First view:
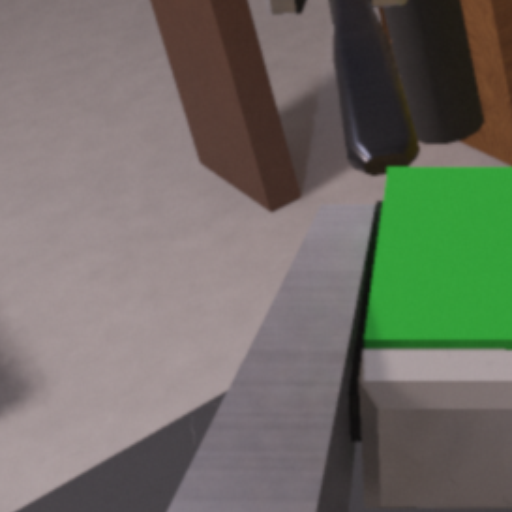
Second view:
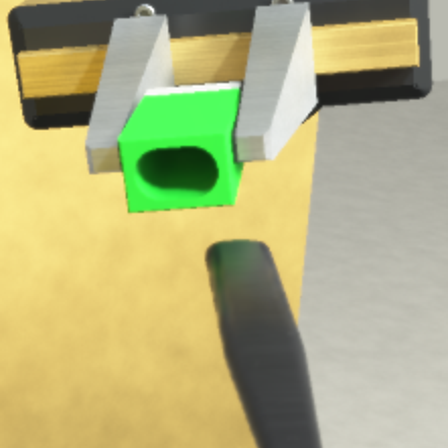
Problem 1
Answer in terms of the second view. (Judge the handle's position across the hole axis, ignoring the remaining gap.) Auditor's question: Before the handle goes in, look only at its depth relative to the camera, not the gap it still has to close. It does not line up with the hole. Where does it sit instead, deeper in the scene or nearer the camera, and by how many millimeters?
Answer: Deeper in the scene, 1.1 mm
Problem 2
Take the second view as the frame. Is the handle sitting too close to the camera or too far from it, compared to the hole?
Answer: Too far
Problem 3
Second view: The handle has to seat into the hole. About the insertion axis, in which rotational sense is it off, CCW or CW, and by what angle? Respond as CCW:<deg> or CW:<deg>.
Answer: CW:6
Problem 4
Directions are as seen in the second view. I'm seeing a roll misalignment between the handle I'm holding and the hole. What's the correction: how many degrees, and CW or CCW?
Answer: 6° CCW
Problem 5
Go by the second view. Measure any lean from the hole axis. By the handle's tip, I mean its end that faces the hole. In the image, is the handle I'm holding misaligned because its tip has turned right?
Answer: No
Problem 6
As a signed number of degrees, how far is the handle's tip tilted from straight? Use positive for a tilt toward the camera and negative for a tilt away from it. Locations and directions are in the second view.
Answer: -3°
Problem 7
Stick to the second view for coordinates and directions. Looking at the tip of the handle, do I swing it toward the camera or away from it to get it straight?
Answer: Toward
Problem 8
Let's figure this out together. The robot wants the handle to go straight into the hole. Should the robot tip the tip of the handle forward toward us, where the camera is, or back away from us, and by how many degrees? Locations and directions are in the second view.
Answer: Forward toward us, 3 degrees.
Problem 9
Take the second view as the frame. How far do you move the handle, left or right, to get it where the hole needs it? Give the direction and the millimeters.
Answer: 13.5 mm left
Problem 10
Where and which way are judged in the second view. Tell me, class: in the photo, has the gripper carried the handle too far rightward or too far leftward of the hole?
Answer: It has carried it too far rightward.
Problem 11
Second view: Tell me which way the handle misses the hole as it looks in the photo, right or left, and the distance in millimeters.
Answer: Right, 13.5 millimeters
